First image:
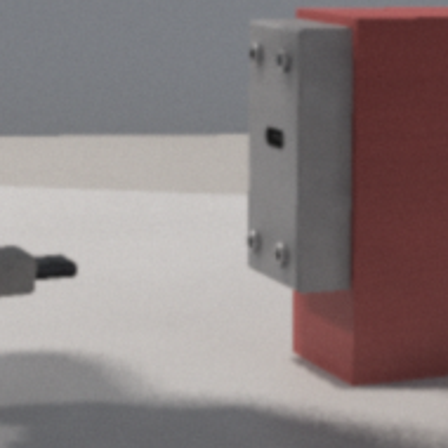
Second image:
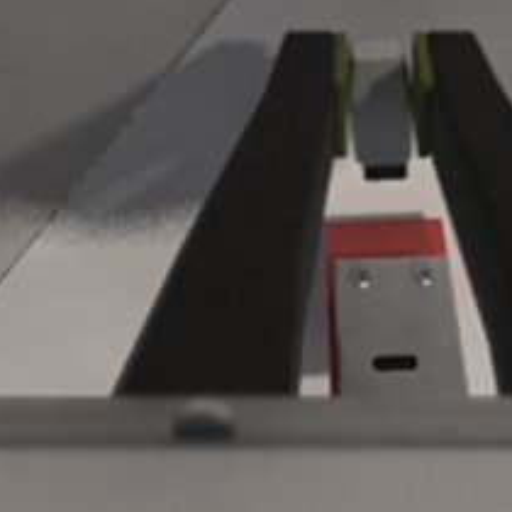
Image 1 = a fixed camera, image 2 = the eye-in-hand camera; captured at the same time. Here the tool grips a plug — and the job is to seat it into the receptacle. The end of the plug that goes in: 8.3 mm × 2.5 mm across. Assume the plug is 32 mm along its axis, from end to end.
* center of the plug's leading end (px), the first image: (69, 265)
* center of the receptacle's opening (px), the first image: (274, 137)
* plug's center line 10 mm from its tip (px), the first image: (6, 271)
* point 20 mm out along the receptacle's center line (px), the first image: (157, 143)
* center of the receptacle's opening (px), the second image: (395, 362)
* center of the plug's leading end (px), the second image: (385, 176)
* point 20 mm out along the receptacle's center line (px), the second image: (400, 308)
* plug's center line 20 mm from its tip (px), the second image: (379, 102)
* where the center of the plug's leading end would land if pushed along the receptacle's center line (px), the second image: (380, 278)
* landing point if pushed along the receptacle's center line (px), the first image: (276, 250)
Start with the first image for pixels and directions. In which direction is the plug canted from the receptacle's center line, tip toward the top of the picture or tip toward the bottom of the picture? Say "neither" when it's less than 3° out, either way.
neither
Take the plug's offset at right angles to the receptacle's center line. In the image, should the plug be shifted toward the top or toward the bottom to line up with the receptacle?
Toward the top
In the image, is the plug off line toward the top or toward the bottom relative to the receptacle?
Toward the bottom
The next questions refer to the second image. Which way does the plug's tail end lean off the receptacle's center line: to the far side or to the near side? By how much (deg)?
1° to the near side
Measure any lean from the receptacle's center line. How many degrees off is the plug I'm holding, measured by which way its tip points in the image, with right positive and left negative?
5°
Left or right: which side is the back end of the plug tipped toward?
Left
